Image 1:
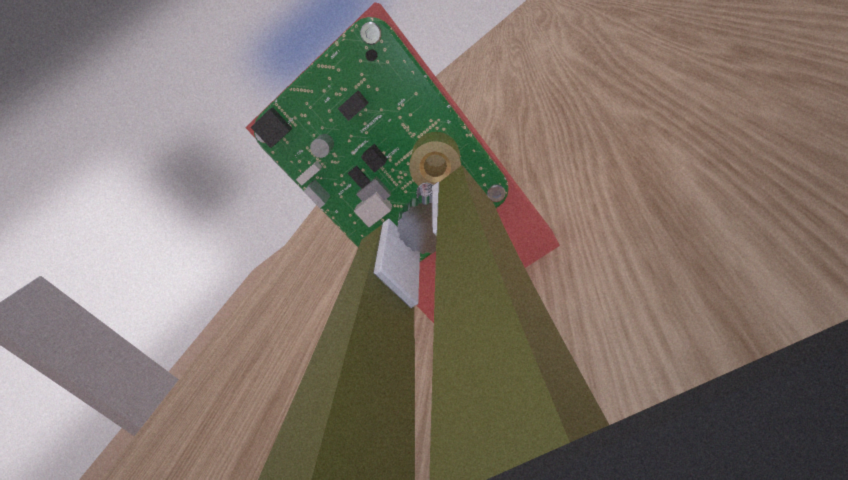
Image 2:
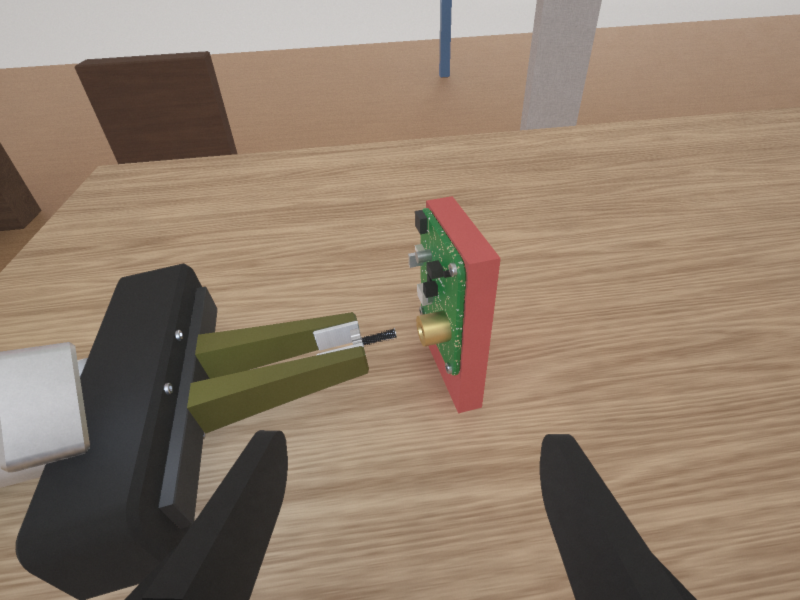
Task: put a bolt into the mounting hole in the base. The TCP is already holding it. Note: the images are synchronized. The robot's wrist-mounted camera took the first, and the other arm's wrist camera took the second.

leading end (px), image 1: (427, 191)
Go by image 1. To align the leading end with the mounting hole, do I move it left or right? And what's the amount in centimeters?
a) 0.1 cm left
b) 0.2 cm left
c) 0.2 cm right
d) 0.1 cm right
c
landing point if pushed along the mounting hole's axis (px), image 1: (428, 178)
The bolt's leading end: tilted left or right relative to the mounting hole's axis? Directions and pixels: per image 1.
left
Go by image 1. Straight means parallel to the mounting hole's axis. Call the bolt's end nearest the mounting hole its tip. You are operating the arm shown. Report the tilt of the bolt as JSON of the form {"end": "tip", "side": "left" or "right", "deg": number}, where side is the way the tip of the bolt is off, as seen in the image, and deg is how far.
{"end": "tip", "side": "left", "deg": 2}
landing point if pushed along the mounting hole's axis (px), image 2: (418, 328)
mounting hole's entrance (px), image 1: (435, 167)
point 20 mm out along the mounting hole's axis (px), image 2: (382, 339)
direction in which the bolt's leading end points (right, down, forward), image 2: [0.97, -0.24, 0.10]
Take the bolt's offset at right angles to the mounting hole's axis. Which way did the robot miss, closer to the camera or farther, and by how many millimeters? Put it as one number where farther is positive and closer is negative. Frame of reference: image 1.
+4 mm
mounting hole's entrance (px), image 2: (420, 331)
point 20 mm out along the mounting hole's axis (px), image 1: (434, 188)
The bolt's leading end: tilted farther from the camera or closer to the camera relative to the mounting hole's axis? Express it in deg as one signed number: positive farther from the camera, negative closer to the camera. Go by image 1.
-5
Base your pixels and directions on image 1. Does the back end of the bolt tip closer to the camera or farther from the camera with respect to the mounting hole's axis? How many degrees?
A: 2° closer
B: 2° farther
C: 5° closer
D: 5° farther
D
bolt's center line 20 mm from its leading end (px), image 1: (426, 225)
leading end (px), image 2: (395, 333)
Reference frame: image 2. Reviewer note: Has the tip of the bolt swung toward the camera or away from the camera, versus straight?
The tip has swung 5° toward the camera.
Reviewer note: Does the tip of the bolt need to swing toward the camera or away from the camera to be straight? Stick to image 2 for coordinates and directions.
The tip needs to swing 5° away from the camera.
